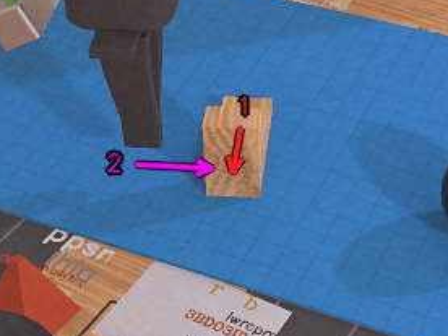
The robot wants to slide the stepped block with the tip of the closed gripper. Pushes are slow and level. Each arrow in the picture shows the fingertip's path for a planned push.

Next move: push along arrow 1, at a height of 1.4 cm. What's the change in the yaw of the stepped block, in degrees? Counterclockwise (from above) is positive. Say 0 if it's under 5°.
0
